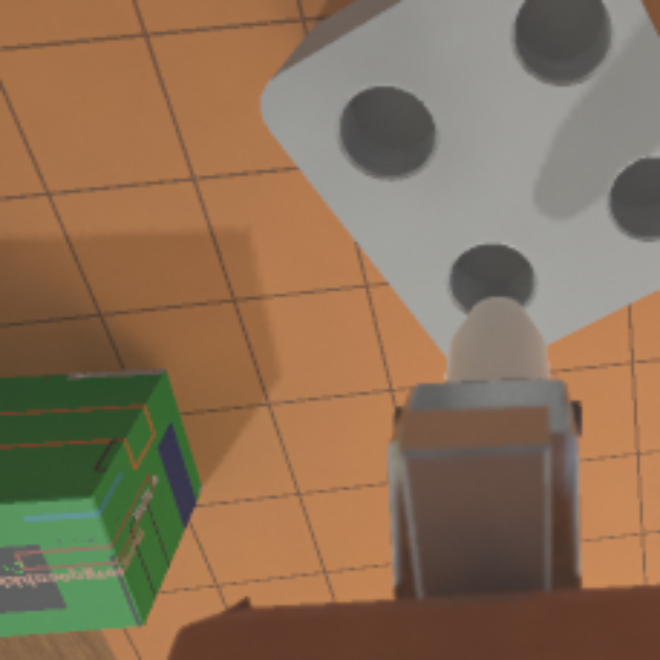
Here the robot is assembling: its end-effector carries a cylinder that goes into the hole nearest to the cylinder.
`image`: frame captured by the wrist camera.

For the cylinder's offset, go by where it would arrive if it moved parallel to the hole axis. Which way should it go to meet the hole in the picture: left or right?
Left

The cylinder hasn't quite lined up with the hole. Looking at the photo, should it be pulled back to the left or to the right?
It should be pulled back to the left.

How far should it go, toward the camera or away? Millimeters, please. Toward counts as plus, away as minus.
-3 mm

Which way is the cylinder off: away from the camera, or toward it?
toward
